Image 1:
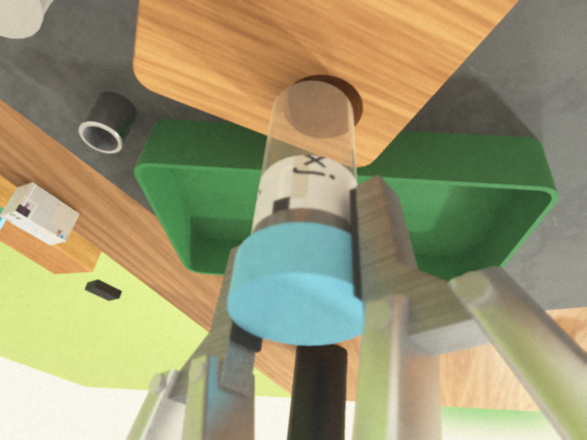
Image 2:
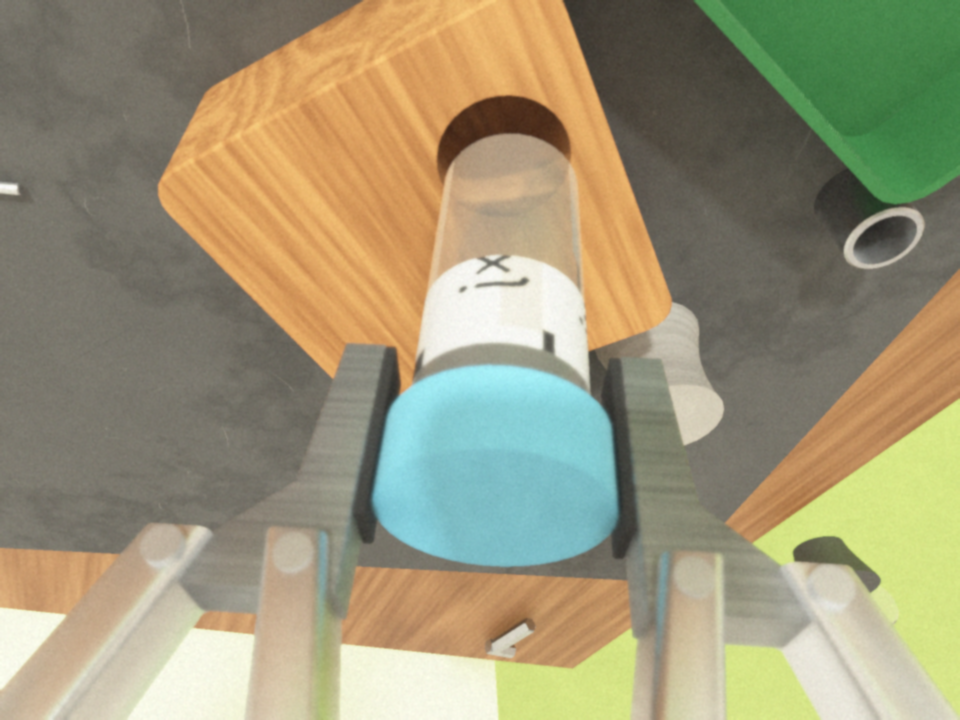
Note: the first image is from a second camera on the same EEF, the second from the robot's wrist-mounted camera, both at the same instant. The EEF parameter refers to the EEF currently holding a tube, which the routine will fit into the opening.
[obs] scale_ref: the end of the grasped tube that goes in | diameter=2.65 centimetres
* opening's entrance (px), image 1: (322, 109)
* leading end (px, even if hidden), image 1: (312, 116)
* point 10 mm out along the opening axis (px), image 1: (320, 129)
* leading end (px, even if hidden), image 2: (510, 191)
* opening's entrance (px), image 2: (503, 160)
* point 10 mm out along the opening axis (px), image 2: (507, 188)
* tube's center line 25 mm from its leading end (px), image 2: (506, 276)
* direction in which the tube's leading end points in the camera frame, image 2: [0.06, -0.76, 0.65]
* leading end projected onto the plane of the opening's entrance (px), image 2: (508, 175)
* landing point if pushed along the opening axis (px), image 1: (313, 104)
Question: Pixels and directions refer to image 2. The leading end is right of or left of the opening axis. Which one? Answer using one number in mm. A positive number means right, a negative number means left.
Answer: +1
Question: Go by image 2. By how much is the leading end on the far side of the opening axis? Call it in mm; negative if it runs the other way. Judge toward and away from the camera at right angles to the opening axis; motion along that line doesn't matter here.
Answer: +4
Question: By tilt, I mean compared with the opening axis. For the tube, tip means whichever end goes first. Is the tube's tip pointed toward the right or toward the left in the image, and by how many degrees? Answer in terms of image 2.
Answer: Toward the right, 6.6°
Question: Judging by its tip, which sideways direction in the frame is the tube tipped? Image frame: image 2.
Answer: Right
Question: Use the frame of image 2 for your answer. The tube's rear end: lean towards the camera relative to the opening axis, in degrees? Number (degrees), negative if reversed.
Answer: -1.8
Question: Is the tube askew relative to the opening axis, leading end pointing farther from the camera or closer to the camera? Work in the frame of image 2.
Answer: closer
